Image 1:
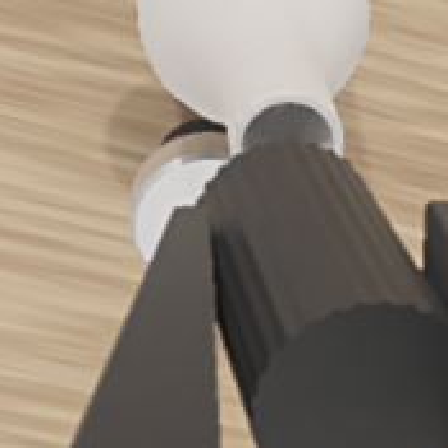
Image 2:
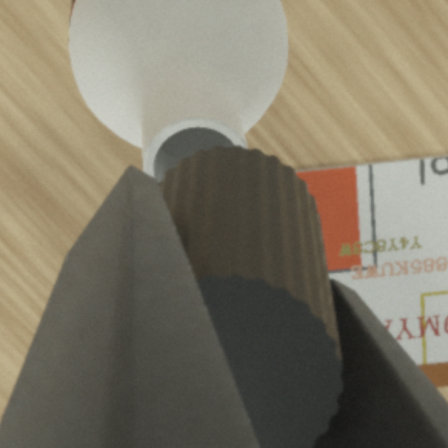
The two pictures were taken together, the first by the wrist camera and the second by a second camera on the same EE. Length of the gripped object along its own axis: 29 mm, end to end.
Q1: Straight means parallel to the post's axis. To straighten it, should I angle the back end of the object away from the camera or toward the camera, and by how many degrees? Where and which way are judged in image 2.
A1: Away from the camera, 4 degrees
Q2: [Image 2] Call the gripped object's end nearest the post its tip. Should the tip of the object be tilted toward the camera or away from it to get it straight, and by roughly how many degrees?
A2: Toward the camera, 4°
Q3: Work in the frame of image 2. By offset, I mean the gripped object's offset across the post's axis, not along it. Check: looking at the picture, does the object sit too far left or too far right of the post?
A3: Too far right
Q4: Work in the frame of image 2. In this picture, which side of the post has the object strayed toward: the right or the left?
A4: It has strayed toward the right.
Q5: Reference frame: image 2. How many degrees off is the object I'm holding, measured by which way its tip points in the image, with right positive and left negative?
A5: 5°
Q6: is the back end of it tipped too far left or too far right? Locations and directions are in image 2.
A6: left
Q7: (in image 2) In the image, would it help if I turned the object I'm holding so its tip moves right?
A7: No
